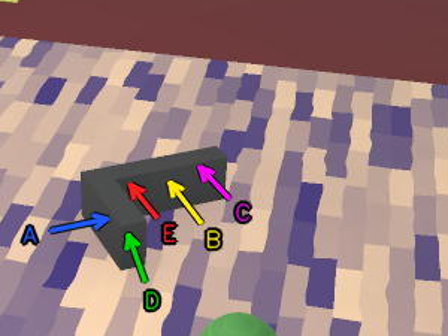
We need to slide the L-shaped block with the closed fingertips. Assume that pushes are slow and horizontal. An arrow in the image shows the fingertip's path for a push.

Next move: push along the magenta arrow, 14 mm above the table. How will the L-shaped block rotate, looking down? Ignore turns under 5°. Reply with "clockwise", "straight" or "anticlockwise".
anticlockwise
